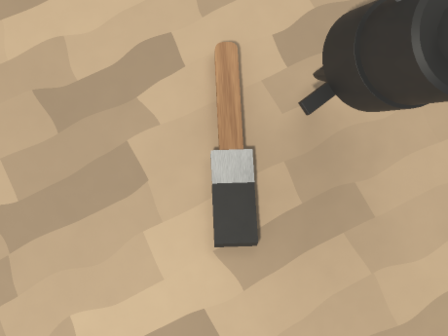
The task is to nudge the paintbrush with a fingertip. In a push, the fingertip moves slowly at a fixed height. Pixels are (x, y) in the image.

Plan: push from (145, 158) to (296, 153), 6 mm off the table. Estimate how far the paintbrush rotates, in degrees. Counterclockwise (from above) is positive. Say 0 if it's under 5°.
40
